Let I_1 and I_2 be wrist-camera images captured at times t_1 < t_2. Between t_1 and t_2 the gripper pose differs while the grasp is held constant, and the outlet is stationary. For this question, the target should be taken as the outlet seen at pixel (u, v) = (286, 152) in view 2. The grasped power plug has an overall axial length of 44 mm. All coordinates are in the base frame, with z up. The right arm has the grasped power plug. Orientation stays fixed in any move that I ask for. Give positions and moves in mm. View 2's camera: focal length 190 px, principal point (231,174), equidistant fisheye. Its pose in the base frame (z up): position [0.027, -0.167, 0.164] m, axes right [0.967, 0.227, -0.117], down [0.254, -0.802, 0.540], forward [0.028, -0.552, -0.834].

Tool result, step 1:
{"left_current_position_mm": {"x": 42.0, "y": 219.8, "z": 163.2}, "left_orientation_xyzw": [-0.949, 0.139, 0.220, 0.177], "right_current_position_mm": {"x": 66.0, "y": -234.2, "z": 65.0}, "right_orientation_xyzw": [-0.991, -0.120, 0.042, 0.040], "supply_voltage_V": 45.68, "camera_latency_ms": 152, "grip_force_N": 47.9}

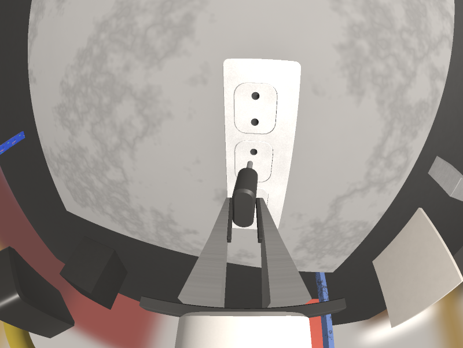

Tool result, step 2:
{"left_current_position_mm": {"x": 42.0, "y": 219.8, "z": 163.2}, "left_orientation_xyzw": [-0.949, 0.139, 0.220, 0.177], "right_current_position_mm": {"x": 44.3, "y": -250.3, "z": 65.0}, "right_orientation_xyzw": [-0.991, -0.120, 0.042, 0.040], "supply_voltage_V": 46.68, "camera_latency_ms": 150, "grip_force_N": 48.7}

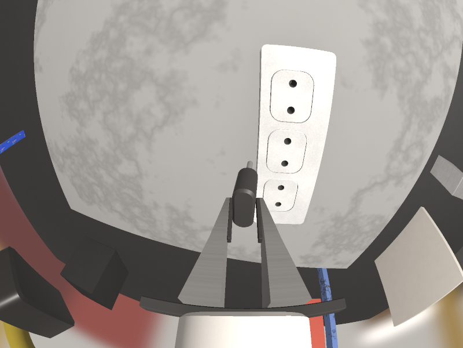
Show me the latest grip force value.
48.7 N

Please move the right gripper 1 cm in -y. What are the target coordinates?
{"x": 44.3, "y": -260.3, "z": 65.0}

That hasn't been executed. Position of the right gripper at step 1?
{"x": 66.0, "y": -234.2, "z": 65.0}
